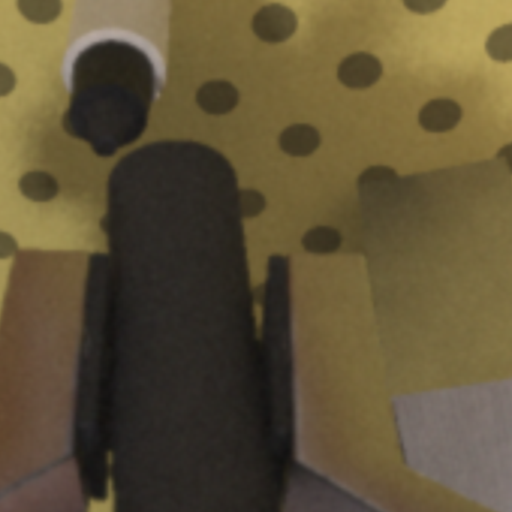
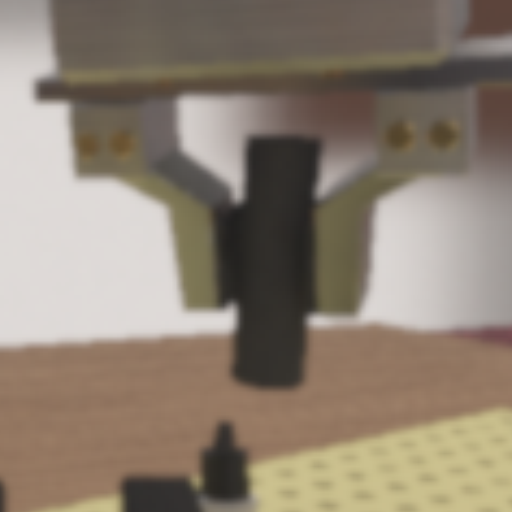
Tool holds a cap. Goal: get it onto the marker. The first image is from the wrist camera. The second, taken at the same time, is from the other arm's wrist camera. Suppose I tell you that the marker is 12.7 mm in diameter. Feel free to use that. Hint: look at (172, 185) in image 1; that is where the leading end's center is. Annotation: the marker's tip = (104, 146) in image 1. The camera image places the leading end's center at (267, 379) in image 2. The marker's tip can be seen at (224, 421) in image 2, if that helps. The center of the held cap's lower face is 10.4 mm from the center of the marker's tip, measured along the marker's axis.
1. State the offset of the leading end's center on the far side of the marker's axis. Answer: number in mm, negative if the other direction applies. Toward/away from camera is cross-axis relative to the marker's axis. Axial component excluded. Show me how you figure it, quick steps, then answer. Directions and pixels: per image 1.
Image 1: leading end at (172, 185), marker at (104, 146)
Image 2: leading end at (267, 379), marker at (224, 421)
Let g be the gap along the axis, d the offset away from image 1's camera, and s the offset to the right in image 1
s ≈ 9.4 mm
In image 1 it looks 3.9 mm out along the axis: 0.61 g + 0.79 d - 0.04 s = 3.9
In image 2 it looks 9.9 mm out along the axis: 0.97 g - 0.21 d - 0.08 s = 9.9
Solving: g = 10.4 mm, d = -2.6 mm
Final answer: -2.6

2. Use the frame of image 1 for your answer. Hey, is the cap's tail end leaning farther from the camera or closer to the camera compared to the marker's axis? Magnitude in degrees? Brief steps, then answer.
If it were straight, the cap would be seen about 39° from end-on
It's seen about 45° from end-on
Its tail end leans 45 - 39 = 6° farther from the camera, so its leading end points closer to the camera
Final answer: Farther, 6 degrees

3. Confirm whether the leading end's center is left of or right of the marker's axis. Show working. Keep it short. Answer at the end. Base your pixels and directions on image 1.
Leading end at (172, 185), marker at (104, 146)
Gap along the axis ≈ 10.4 mm
Pushed straight on, it lands at (174, 138)
Its miss has a component of 68.5 px right
Scale that way ≈ 7.27 px/mm
Offset = 68.5 / 7.27 = 9.4 mm
Final answer: Right

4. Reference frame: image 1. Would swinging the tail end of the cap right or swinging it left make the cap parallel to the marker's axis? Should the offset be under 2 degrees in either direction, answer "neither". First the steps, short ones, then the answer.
Leading end at (172, 185)
30 mm back along its center line: (186, 376)
If it were straight, that would be at (163, 357)
The difference has a component of 24.9 px right
At about 9.01 px/mm, that's 24.9 / 9.01 = 2.8 mm
Its tail end leans asin(2.8 / 30) = 5° that way, so its leading end points left
Final answer: Left

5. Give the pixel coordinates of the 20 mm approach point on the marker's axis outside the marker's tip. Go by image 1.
(92, 243)

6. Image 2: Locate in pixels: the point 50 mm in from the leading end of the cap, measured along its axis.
(281, 165)

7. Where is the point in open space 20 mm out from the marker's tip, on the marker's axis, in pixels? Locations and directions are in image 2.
(225, 337)

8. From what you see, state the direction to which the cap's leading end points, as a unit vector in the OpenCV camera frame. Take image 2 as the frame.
[-0.02, 0.98, 0.22]

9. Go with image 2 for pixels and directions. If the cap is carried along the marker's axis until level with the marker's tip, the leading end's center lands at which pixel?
(267, 423)

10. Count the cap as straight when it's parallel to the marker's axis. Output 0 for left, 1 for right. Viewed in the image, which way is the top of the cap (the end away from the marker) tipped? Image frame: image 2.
1

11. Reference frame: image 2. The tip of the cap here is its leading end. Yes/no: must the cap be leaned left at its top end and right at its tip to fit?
yes
